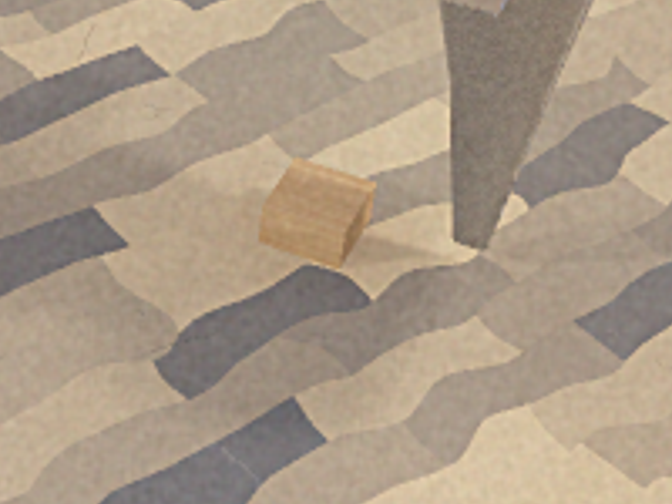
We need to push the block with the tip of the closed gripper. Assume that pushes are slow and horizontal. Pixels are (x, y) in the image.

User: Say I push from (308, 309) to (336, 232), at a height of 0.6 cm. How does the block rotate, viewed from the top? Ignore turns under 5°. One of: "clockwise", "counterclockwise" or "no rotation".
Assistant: counterclockwise

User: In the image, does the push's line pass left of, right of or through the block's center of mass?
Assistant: Right of it

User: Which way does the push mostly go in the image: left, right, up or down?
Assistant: up
